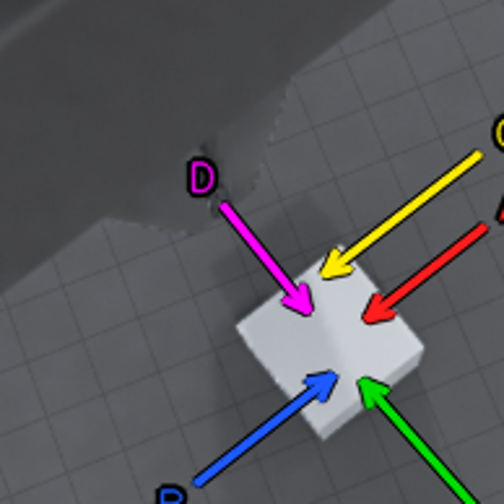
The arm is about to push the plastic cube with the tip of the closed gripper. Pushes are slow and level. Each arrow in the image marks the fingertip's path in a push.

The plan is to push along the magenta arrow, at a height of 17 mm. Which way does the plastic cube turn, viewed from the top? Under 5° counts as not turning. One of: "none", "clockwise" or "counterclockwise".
none
